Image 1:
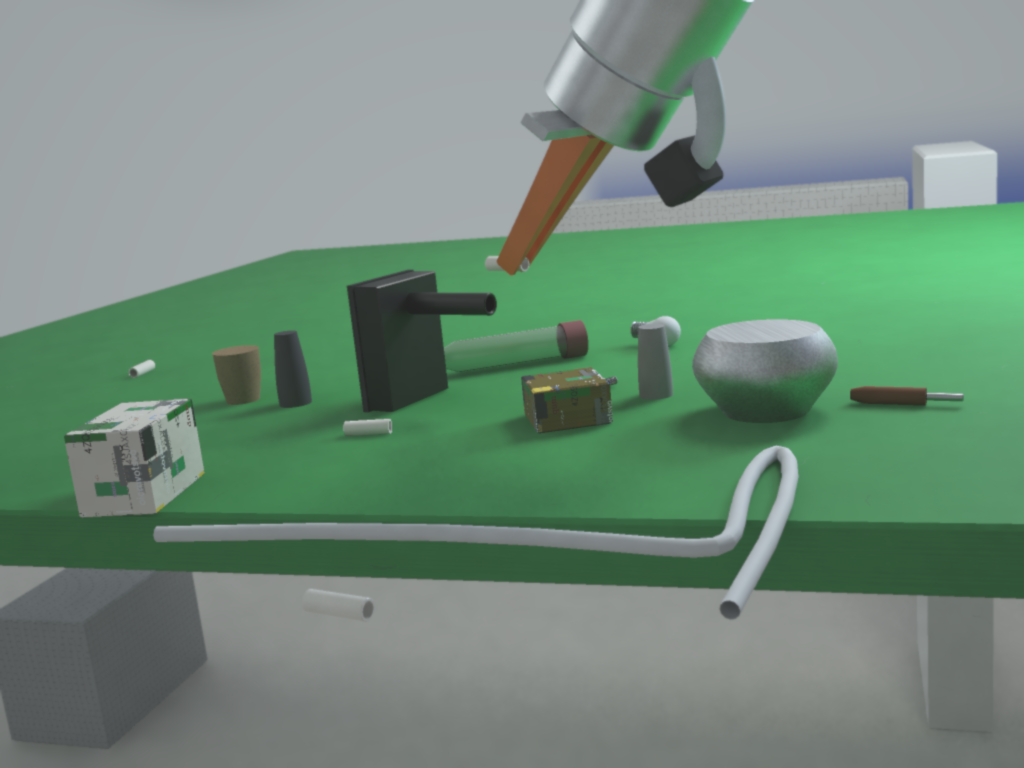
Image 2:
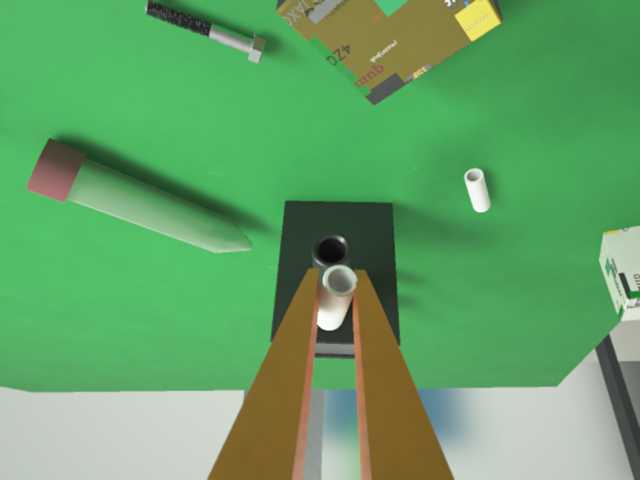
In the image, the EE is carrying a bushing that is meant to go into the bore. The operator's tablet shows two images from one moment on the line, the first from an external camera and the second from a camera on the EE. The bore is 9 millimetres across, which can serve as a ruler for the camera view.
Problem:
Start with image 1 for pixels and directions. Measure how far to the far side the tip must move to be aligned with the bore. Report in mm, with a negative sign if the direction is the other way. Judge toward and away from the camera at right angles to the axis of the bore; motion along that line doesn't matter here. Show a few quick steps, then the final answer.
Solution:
Image 1: tip at [489, 263], bore at [490, 304]
Image 2: tip at [329, 316], bore at [331, 248]
Let g be the gap along the axis, d the offset away from image 1's camera, and s the offset downward in image 1
s ≈ -23.0 mm
In image 1 it looks -0.9 mm out along the axis: 0.82 g + 0.57 d + 0.01 s = -0.9
In image 2 it looks -0.8 mm across the axis (right is positive): -0.98 d + 0.2 s = -0.8
Solving: g = 1.9 mm, d = -3.9 mm
Answer: 3.9

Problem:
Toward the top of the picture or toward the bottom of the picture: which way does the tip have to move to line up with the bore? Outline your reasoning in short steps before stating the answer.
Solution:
Tip at [489, 263], bore at [490, 304]
Gap along the axis ≈ 2.0 mm
Pushed straight in, it lands at [486, 263]
Its miss has a component of 40.5 px toward the top of the picture
Scale that way ≈ 1.76 px/mm
Offset = 40.5 / 1.76 = 23.0 mm
Answer: Down

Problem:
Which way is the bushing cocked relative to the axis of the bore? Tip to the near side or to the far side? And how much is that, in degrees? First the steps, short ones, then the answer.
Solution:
If it were straight, the bushing would be seen about 55° from end-on
It's seen about 49° from end-on
Its back end leans 55 - 49 = 6° to the near side, so its tip points to the far side
Answer: Far side, 6°
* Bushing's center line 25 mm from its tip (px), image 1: [524, 264]
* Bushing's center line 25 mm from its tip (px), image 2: [340, 281]
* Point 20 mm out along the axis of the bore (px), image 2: [331, 214]
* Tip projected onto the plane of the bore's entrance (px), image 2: [329, 318]
